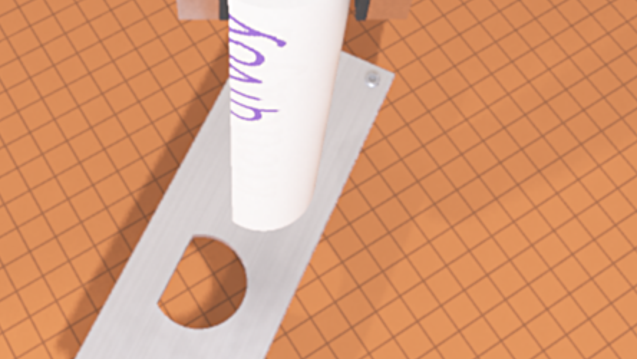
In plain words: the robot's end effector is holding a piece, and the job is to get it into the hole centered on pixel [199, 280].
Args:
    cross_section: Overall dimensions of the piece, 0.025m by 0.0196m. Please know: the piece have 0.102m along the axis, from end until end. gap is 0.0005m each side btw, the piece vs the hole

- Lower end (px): (263, 179)
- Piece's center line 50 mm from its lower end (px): (268, 88)
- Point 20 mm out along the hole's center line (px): (198, 259)
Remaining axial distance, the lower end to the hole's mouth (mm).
Can't tell exactly when looking along the axis: roughly 23 to 52 mm. A look from the side would help.
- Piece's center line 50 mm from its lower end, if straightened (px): (272, 89)
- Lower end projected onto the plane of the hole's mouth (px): (257, 233)
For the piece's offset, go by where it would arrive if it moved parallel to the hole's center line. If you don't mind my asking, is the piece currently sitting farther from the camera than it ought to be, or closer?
farther
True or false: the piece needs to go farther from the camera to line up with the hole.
False
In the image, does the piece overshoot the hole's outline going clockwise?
No.
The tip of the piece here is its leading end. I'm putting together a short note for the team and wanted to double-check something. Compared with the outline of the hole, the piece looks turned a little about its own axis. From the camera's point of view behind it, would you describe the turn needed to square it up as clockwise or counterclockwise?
Clockwise
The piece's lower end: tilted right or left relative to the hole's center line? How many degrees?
Right, 1 degree
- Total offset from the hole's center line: 20.3 mm
